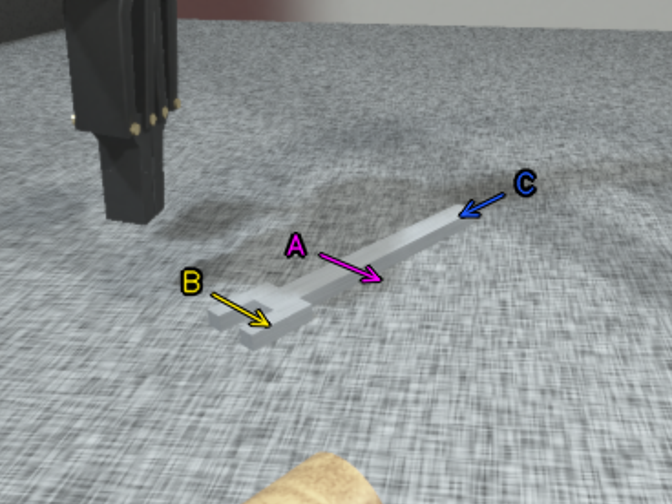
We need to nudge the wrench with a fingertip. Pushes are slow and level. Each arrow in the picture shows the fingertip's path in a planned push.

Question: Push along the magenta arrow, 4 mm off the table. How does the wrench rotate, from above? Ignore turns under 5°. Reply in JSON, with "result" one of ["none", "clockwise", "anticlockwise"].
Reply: {"result": "anticlockwise"}
